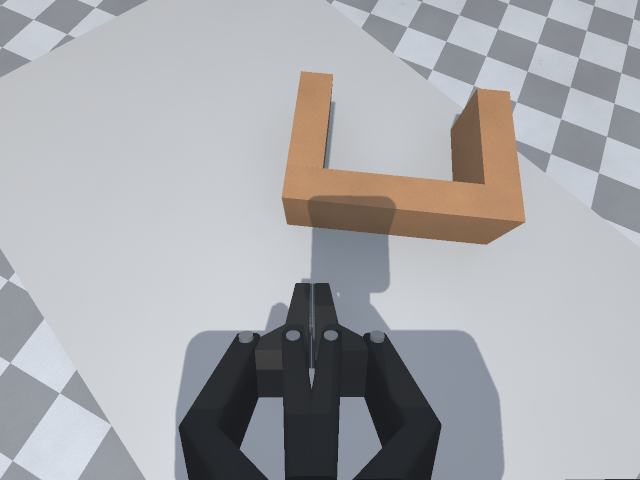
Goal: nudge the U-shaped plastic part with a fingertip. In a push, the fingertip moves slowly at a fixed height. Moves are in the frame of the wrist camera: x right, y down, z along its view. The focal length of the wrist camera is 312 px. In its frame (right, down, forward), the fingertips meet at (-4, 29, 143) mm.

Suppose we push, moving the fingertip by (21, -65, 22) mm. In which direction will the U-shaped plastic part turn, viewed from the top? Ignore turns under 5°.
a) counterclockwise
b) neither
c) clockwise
c

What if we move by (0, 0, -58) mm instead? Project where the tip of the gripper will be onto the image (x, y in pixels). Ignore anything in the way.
(306, 344)

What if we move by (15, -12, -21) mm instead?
(347, 282)

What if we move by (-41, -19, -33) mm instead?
(194, 267)
